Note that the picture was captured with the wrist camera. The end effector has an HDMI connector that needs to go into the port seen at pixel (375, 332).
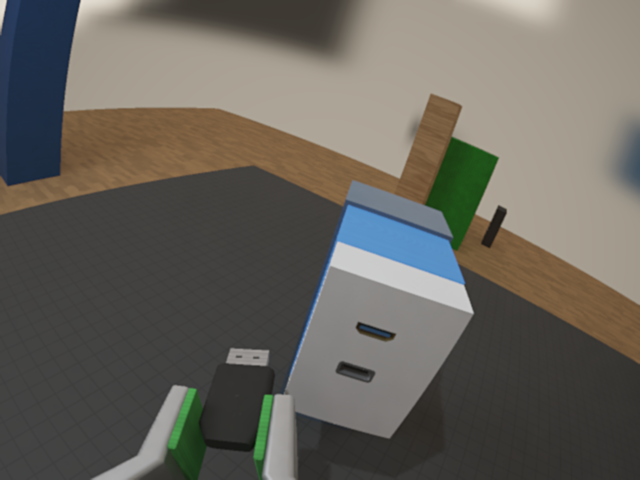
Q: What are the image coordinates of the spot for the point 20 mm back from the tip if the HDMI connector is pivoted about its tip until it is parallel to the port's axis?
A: [231, 392]
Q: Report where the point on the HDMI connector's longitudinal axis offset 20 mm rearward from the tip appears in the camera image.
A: [240, 395]
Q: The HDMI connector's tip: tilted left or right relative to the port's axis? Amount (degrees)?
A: 8 degrees left
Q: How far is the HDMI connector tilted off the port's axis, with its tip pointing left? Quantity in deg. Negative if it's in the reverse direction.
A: 8
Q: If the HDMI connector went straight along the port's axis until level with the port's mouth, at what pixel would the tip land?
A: [257, 339]
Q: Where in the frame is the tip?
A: [250, 353]
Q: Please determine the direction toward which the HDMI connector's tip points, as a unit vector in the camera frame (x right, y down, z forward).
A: [0.02, -0.44, 0.90]
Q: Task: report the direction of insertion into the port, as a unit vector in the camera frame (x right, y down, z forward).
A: [0.17, -0.40, 0.90]
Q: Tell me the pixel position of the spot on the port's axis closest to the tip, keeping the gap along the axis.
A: [374, 348]
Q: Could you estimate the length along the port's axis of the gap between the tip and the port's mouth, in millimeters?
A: 8.4
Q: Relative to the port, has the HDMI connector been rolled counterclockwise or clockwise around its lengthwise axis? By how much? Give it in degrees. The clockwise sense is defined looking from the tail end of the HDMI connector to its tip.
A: 16 degrees counterclockwise
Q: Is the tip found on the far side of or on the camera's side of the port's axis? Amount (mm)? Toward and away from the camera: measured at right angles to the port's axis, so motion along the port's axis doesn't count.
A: 18.8 mm to the far side
